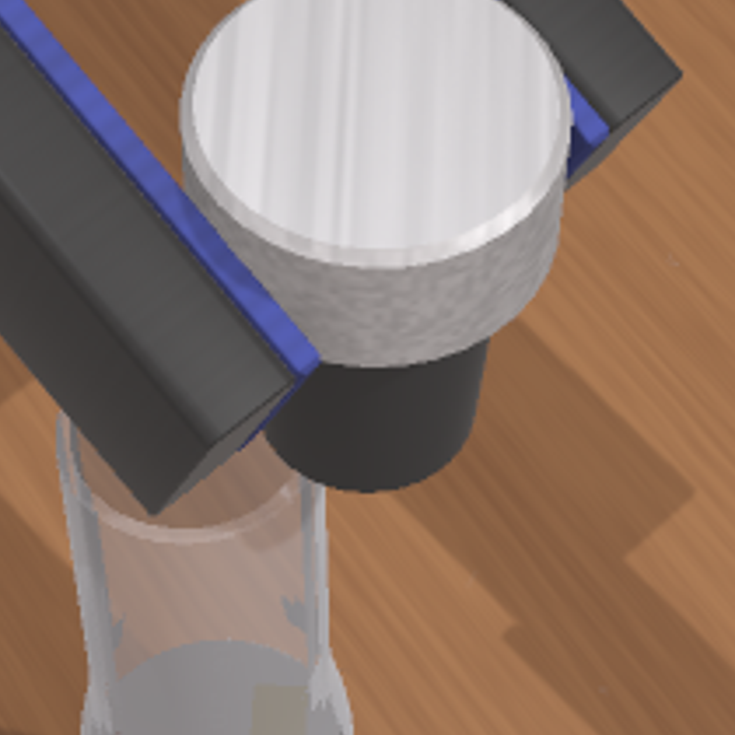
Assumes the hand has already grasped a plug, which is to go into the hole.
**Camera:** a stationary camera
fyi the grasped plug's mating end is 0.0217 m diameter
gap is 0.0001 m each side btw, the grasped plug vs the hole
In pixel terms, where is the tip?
(366, 399)
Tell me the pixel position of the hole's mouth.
(189, 428)
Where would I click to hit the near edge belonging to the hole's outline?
(192, 528)
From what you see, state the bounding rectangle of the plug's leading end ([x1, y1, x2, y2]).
[256, 310, 475, 492]
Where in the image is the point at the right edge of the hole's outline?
(308, 422)
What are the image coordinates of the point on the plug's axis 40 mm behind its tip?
(376, 110)
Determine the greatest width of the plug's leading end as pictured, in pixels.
220 px
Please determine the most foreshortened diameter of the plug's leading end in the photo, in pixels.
181 px
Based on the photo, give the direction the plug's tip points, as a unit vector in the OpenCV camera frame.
[-0.02, 0.58, 0.81]
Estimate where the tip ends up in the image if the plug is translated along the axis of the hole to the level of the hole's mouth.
(366, 465)
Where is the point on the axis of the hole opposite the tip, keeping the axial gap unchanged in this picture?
(183, 362)
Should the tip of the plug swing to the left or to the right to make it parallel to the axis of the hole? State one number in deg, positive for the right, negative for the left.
1
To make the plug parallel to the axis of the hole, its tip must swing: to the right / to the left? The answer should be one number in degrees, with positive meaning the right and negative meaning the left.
1
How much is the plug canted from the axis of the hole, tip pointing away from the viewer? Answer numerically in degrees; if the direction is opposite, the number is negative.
2
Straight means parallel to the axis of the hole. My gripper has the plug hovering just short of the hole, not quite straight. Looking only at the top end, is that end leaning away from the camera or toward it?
Toward the camera.
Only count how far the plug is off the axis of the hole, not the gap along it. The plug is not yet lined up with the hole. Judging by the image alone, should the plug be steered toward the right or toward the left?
Toward the left
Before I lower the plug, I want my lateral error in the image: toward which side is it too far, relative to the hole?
The right.
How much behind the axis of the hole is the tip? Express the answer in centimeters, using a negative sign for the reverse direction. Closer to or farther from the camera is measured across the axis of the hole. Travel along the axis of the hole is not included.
-0.51
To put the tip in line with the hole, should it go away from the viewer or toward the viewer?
away
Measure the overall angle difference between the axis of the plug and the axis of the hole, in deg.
2 degrees
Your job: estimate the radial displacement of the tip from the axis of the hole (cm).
1.68 cm
